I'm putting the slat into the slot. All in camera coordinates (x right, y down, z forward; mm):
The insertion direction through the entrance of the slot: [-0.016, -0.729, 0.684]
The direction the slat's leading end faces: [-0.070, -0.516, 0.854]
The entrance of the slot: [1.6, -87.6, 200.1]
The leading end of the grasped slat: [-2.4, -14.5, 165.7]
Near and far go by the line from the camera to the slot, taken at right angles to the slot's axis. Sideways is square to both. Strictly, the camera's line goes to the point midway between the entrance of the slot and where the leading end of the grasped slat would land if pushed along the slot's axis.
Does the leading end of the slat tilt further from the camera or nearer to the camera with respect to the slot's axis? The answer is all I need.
further
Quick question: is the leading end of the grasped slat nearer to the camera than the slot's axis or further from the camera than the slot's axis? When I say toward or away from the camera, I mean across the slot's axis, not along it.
further
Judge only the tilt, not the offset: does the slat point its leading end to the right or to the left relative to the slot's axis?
left
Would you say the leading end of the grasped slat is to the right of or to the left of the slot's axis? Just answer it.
left
